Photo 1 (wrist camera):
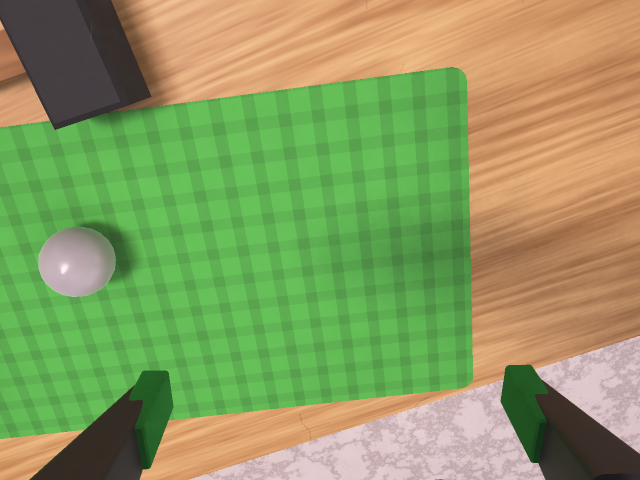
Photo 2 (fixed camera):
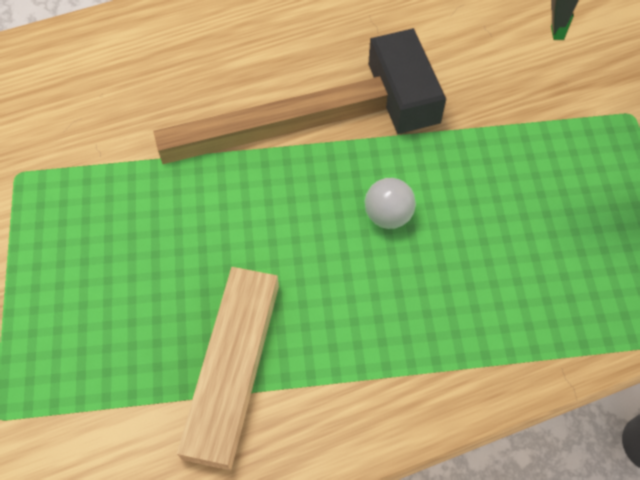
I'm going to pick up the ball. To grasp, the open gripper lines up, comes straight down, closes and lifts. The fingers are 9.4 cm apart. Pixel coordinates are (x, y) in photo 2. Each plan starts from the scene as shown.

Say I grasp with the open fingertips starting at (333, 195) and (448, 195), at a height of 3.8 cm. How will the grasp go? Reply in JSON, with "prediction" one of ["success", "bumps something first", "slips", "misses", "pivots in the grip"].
{"prediction": "slips"}

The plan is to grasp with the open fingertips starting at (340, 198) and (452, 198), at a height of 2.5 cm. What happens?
It's held firmly, and lifts cleanly.

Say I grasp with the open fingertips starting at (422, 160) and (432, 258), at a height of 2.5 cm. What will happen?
The fingers miss it, and close on air.

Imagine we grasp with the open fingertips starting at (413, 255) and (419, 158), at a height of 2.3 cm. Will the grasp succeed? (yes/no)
no

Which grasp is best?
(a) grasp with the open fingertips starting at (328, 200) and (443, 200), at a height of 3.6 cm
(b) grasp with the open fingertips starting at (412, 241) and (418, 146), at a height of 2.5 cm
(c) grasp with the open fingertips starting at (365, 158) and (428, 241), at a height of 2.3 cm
(c)
